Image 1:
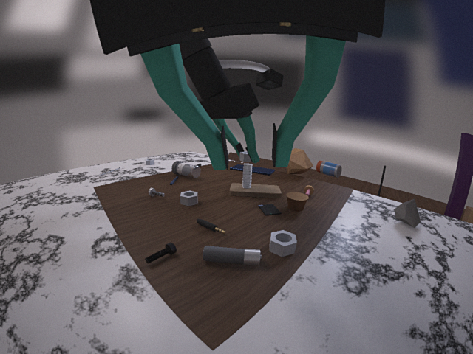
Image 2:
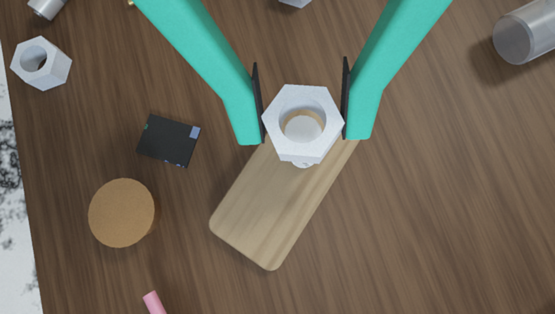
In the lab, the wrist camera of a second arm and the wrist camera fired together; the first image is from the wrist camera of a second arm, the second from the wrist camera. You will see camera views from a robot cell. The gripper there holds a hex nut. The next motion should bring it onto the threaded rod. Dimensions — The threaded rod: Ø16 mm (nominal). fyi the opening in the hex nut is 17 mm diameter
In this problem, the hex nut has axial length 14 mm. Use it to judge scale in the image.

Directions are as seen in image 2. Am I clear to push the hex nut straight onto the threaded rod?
Yes. It's lined up and straight, so guide it straight on.

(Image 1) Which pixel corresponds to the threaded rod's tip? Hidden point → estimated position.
(247, 164)

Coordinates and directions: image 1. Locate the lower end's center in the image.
(248, 160)

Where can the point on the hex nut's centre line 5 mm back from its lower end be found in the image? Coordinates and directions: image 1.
(248, 157)

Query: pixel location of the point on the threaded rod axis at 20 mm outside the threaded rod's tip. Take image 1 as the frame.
(248, 152)

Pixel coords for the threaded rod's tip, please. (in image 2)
(302, 133)

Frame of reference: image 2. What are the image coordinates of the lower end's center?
(302, 130)

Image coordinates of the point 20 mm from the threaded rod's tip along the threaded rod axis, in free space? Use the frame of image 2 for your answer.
(302, 118)

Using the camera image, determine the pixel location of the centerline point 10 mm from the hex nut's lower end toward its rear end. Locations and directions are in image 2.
(302, 122)

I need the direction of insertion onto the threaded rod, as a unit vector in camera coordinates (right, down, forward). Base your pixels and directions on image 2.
[0.08, 0.19, 0.98]

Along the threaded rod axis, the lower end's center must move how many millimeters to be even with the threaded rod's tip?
6.2 mm

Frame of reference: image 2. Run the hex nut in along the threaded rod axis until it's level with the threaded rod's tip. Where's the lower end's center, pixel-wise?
(302, 134)

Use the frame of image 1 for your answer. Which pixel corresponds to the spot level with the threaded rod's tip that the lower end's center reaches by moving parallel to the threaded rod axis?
(248, 164)
